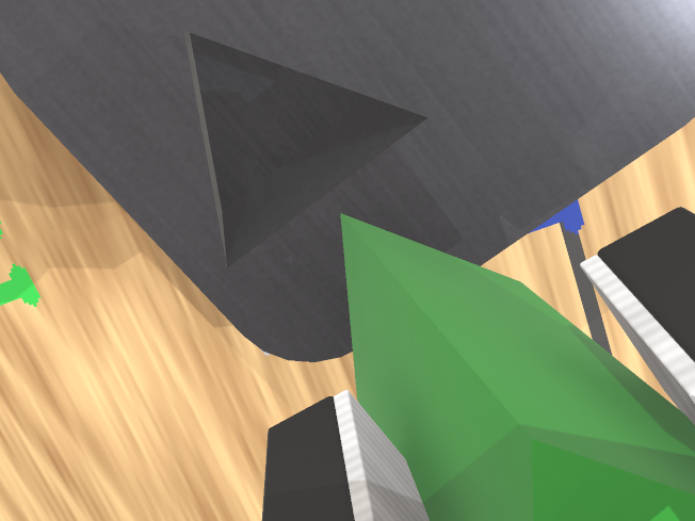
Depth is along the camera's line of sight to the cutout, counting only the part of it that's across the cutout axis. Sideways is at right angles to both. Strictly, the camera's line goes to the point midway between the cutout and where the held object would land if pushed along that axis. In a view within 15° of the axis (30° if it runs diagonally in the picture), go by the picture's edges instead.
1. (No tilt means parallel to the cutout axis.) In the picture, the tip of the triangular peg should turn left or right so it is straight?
right
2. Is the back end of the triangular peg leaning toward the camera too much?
Yes
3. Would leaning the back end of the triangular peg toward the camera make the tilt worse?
Yes
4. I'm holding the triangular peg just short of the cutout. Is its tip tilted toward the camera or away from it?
Away from the camera.
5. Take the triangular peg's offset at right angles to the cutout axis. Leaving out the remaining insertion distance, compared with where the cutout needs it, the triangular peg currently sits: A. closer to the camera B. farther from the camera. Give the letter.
B
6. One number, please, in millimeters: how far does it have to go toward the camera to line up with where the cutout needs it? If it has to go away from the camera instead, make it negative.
+27.6 mm
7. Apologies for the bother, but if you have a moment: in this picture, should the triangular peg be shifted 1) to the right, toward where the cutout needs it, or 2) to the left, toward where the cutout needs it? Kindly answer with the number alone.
2
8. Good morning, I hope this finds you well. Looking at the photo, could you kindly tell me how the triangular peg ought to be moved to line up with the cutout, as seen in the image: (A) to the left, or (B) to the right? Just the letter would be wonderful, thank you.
A
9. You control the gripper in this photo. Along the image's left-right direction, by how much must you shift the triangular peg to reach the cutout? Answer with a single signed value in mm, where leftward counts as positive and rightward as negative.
+6.2 mm
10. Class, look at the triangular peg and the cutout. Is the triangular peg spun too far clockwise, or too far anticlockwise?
clockwise
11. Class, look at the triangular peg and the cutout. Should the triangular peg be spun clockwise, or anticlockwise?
anticlockwise
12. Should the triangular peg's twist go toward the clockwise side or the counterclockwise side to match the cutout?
counterclockwise
